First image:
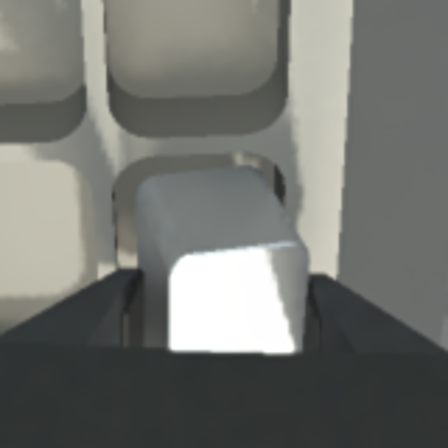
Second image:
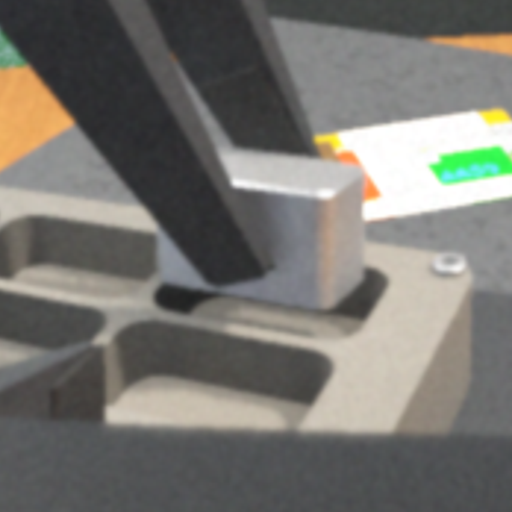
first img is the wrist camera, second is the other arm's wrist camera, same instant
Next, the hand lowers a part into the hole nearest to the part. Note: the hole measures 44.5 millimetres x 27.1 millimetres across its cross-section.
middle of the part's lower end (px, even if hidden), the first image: [199, 271]
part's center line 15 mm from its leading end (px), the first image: [223, 325]
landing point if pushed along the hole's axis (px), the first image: [198, 263]
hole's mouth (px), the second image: [270, 288]
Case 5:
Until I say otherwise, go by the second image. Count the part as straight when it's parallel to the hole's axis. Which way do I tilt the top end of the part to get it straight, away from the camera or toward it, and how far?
Toward the camera, 10 degrees
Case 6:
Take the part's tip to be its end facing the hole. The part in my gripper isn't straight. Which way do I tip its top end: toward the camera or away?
Toward the camera.
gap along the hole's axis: 2.1 mm
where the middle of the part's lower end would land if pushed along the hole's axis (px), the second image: [261, 287]
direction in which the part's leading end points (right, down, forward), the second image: [-0.02, 0.93, 0.38]
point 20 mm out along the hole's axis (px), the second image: [262, 200]
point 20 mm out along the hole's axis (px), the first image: [208, 349]
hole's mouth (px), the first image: [199, 273]
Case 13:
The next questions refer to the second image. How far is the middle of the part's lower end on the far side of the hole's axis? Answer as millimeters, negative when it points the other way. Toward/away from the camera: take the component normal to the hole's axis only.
0.6
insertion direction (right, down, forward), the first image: [-0.08, -0.52, 0.85]
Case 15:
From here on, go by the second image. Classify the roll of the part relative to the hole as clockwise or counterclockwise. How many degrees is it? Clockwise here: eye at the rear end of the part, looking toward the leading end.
1° clockwise
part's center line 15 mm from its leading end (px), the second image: [260, 207]
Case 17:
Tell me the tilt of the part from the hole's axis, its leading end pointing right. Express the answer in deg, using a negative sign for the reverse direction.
-4
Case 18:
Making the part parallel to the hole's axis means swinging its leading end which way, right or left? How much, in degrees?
4° right
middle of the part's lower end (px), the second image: [260, 278]
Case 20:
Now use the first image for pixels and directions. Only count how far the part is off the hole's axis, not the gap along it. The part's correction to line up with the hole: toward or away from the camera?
Away
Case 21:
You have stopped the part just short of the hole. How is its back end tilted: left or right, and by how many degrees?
Right, 10°
